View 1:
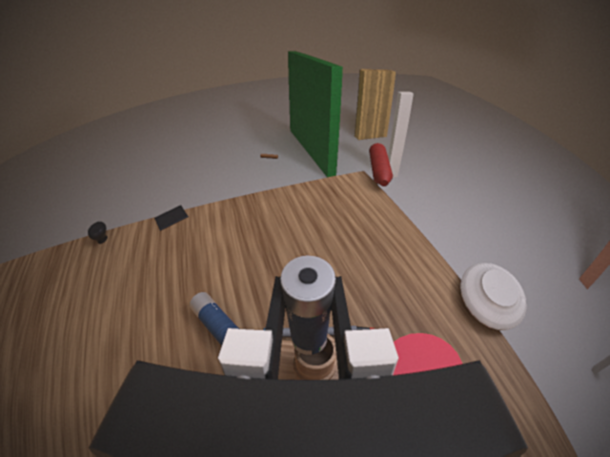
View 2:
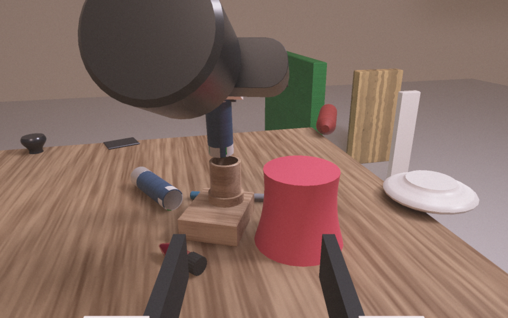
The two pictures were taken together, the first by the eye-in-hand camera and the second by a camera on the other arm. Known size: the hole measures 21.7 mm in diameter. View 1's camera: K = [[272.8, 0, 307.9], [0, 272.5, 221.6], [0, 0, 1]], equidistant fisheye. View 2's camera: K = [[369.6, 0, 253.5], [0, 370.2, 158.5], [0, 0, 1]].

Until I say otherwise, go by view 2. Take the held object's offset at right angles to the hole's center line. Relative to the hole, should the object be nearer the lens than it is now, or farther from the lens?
Nearer
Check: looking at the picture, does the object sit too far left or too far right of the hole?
Too far left
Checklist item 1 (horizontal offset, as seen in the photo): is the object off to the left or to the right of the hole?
Left
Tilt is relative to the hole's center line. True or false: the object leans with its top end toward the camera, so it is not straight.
True
